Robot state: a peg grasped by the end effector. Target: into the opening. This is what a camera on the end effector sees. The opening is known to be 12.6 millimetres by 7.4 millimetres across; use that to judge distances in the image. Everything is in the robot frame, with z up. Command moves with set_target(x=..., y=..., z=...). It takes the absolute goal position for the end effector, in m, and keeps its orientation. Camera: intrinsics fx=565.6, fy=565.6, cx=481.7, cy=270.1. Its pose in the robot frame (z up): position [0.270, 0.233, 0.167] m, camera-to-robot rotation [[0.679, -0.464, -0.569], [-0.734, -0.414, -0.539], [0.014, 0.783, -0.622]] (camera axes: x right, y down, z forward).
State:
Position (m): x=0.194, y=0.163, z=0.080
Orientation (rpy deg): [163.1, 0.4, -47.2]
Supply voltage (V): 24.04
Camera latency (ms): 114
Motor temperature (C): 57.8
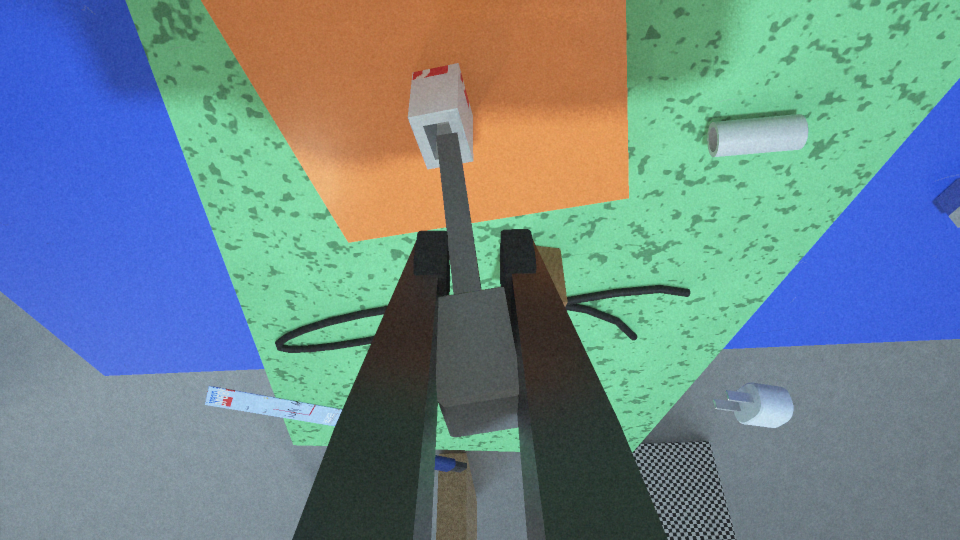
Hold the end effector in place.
set_target(x=0.194, y=0.163, z=0.080)
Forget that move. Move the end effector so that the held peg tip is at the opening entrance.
set_target(x=0.192, y=0.164, z=0.075)
